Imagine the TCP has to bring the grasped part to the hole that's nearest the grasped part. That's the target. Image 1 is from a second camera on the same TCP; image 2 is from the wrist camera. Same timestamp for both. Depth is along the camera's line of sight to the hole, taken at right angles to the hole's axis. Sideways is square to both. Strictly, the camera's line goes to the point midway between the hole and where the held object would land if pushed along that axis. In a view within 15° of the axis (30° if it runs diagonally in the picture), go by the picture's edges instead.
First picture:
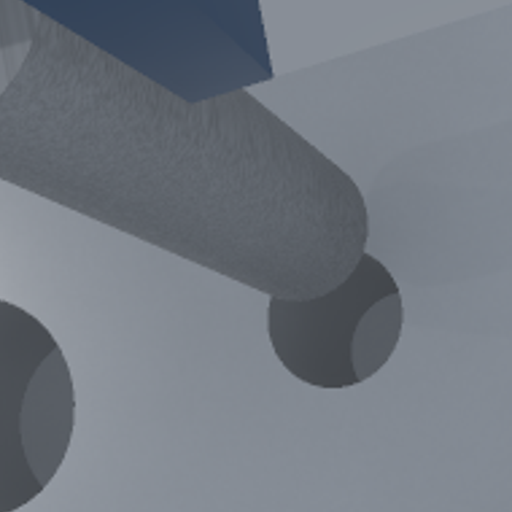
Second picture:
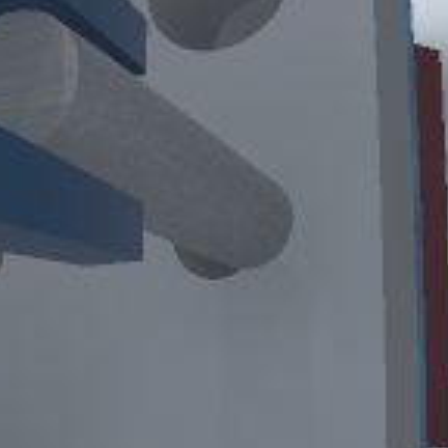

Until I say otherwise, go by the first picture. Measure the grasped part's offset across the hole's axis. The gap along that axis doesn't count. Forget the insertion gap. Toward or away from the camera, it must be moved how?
Toward the camera
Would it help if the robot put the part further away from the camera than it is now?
No
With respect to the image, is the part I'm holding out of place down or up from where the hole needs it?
up
